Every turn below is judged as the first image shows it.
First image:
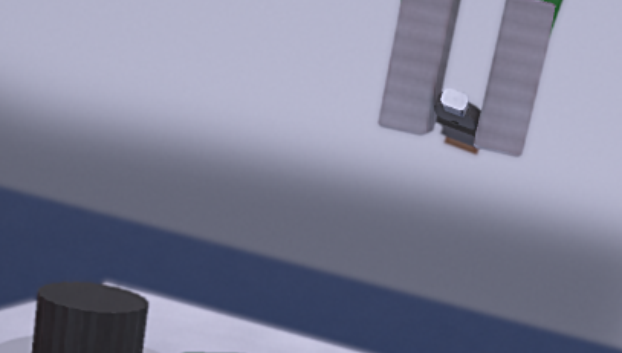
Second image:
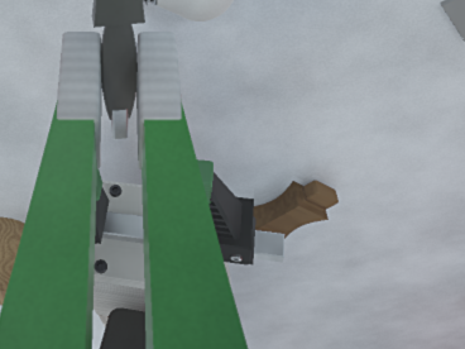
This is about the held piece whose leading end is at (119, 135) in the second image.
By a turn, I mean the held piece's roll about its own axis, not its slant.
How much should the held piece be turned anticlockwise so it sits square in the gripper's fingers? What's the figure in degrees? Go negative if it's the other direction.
8
